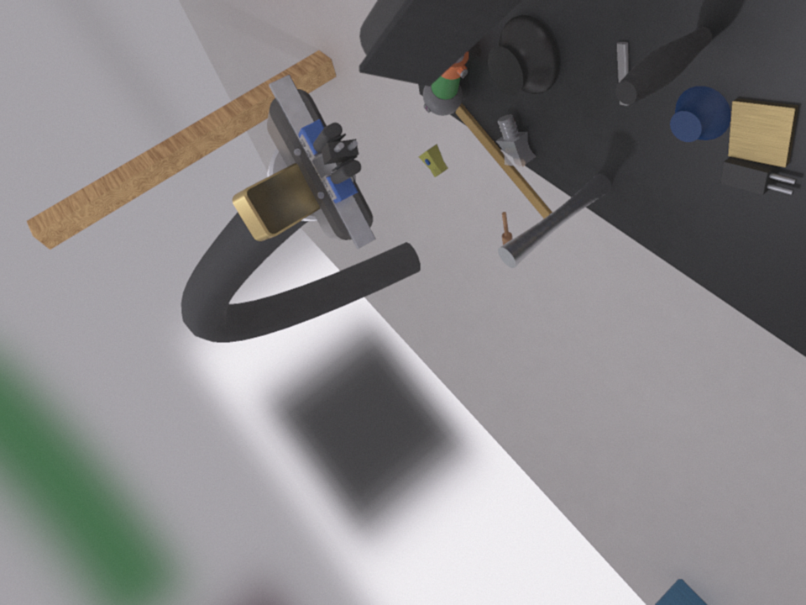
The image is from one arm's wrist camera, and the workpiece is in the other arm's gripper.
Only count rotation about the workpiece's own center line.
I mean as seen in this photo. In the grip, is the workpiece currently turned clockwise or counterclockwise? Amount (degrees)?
Clockwise, 18°

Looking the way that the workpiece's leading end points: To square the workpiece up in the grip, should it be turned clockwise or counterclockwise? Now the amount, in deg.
Clockwise, 18°

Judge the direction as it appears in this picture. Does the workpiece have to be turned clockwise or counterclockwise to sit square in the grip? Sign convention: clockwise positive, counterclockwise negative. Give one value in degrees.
-18
